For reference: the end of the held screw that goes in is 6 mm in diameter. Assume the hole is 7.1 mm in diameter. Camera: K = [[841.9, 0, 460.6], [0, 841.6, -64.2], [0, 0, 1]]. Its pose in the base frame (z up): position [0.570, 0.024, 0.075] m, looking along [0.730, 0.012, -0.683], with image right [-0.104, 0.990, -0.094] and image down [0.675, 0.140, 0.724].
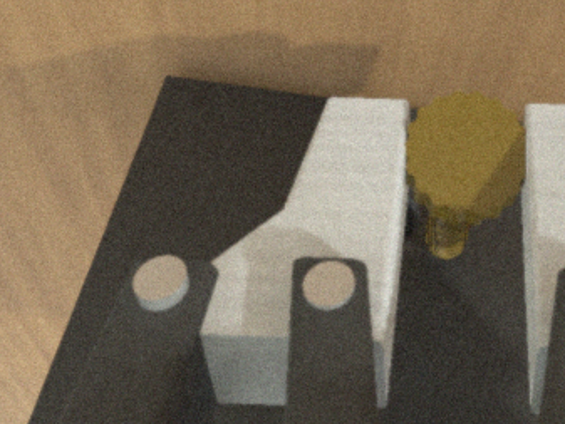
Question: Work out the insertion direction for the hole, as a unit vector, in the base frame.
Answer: [1.00, 0.00, 0.00]
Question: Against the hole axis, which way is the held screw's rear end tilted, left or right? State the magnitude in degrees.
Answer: 0°
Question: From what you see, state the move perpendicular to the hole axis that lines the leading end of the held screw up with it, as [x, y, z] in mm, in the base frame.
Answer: [0.0, -8.2, -3.0]
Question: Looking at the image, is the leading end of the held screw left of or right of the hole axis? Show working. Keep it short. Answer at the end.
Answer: Tip at (445, 238), hole at (391, 218)
Gap along the axis ≈ 2.3 mm
Pushed straight in, it lands at (444, 244)
Its miss has a component of 55.9 px right
Scale that way ≈ 6.76 px/mm
Offset = 55.9 / 6.76 = 8.3 mm
Final answer: Right
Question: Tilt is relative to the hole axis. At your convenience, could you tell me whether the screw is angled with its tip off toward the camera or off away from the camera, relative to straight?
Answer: Away
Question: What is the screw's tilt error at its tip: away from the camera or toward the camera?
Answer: The tip is off by 7° away from the camera.
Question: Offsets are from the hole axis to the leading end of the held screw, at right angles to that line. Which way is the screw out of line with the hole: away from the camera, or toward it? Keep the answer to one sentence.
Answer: It is out of line toward the camera.
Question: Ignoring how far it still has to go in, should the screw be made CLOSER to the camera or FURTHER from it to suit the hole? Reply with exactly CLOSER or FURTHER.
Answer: FURTHER
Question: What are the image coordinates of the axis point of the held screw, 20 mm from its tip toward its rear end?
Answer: (457, 192)
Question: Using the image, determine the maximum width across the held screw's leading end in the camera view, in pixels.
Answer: 41
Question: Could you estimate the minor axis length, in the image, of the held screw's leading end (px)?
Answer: 39
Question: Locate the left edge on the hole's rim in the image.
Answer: (368, 214)
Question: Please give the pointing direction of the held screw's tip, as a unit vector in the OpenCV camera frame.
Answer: [-0.09, 0.58, 0.81]
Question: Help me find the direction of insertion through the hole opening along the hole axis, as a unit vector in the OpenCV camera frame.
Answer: [-0.10, 0.68, 0.73]
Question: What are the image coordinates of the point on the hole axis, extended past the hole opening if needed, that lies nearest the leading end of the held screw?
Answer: (392, 211)
